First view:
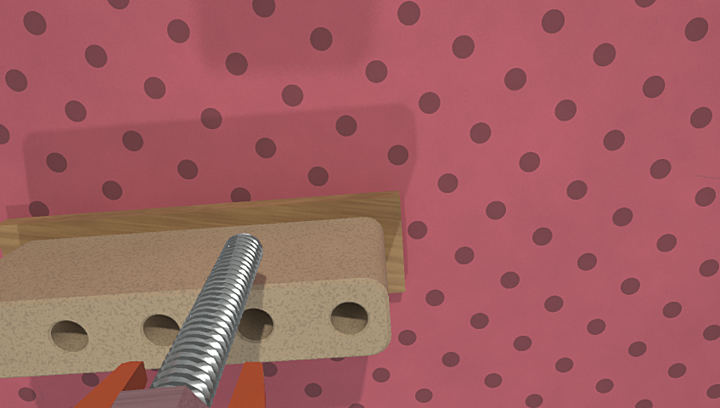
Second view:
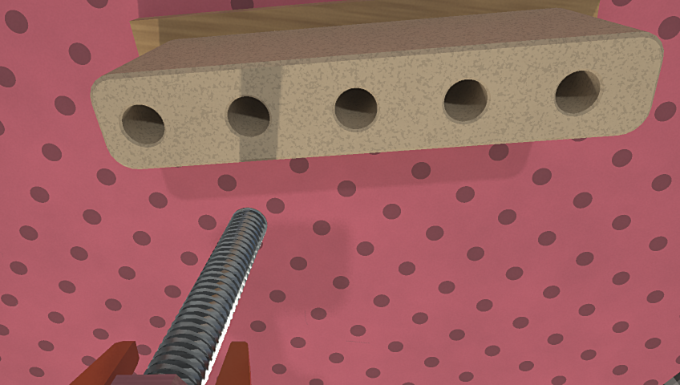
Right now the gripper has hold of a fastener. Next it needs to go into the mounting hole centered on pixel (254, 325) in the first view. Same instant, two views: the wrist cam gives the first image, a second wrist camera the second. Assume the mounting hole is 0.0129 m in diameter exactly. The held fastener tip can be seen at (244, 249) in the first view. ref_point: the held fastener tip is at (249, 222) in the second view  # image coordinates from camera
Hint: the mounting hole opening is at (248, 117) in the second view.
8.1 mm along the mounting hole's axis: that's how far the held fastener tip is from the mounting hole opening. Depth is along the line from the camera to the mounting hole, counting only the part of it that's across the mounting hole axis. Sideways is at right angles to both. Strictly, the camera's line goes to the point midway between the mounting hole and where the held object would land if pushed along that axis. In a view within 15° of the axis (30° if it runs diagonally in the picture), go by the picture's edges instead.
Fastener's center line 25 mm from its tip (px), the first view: (225, 292)
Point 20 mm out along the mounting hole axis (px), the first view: (239, 362)
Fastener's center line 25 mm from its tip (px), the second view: (228, 268)
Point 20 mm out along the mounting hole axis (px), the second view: (233, 142)
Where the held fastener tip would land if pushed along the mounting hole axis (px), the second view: (254, 209)
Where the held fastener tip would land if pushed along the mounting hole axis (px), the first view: (250, 238)

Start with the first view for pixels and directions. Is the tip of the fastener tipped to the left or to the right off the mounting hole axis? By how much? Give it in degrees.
3 deg left

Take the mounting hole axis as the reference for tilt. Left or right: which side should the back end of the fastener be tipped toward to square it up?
Left

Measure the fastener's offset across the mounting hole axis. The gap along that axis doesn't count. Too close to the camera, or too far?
Too close.

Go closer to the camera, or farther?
Farther.

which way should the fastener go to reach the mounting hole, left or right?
right

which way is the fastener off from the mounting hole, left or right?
left

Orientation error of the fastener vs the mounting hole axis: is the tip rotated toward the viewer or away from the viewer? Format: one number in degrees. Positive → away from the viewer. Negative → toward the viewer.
-1

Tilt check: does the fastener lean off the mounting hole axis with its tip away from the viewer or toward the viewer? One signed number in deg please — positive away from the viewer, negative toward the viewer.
-1
